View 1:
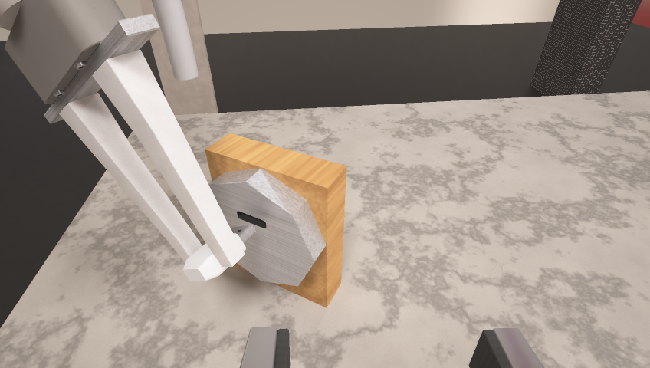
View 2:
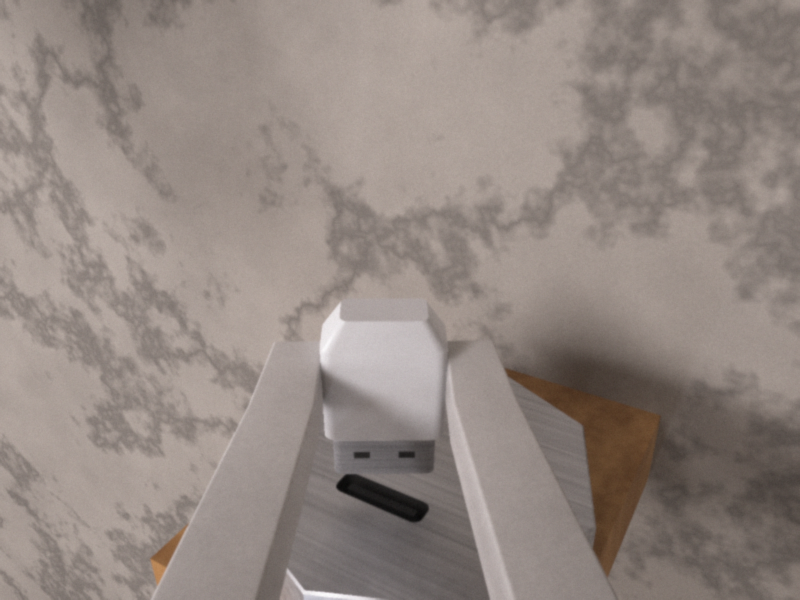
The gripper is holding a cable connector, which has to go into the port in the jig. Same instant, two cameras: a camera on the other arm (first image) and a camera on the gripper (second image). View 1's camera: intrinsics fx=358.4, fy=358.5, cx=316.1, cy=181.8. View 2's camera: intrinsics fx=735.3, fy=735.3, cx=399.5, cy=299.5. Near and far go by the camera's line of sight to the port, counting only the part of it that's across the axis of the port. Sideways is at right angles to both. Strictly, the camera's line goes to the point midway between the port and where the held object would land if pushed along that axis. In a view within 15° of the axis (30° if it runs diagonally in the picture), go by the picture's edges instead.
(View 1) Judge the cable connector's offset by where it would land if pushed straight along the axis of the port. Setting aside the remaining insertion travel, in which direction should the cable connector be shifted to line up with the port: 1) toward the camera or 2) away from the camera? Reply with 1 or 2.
1
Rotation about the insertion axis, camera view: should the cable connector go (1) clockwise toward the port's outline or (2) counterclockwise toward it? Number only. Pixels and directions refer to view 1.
1
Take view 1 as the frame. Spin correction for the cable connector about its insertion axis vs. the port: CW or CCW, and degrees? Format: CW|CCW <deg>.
CW 31
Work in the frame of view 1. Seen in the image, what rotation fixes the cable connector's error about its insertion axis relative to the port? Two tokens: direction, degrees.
clockwise 31
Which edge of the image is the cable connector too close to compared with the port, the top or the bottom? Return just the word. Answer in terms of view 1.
bottom
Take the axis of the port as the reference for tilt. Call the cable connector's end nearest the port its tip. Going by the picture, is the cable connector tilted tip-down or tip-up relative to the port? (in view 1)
tip-down
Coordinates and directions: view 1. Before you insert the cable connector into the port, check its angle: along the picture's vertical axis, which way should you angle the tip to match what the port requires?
Up
